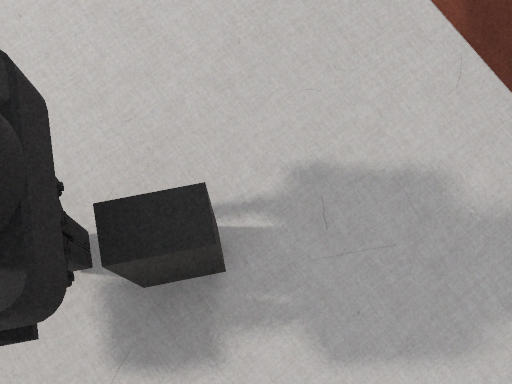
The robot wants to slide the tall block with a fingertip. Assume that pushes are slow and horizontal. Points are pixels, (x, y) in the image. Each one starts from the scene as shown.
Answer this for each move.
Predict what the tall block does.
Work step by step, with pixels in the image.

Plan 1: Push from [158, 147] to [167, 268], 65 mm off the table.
Center of mass: [170, 242]
The push is 65 mm up, and the edge of the base is 13 mm past the center of mass.
Tipping takes table friction over about 0.2, and most tables have more.
Answer: It starts to tip over.

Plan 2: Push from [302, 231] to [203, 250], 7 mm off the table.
Center of mass: [170, 242]
The line of the push goes through the center of mass.
That leaves almost no lever to turn it.
Answer: It slides along with almost no turn.
